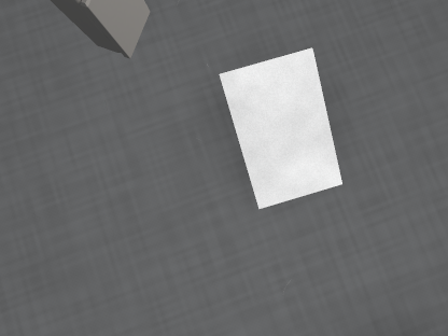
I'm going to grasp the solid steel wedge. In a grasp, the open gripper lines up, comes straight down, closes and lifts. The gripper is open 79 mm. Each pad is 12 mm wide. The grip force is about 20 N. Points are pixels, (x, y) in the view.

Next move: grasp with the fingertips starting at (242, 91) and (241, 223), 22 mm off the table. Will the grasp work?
No
